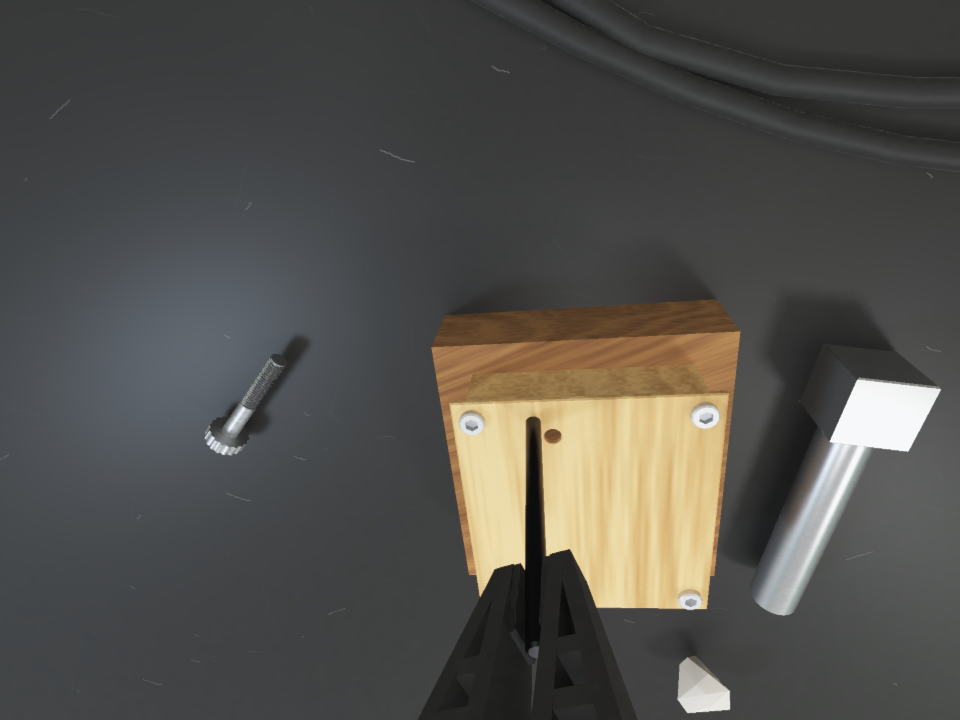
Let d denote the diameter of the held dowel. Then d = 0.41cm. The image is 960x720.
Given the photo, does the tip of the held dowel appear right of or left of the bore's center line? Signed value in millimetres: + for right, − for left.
-5.2

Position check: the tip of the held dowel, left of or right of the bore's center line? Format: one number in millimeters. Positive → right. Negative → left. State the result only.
-5.2

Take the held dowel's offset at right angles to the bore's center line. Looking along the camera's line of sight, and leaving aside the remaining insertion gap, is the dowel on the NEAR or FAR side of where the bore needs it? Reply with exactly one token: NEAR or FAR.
NEAR

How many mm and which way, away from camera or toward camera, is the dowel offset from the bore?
4.6 mm toward the camera.

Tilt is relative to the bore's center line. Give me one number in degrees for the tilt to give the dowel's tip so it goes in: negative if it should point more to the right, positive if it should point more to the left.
-2°

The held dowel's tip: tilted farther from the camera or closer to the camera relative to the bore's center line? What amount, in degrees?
1° closer
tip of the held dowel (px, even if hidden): (533, 421)
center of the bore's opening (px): (552, 436)
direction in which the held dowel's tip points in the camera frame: [0.06, -0.48, 0.88]

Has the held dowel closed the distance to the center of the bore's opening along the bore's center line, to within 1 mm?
yes
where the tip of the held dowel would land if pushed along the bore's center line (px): (533, 421)
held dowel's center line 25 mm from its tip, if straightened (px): (530, 484)
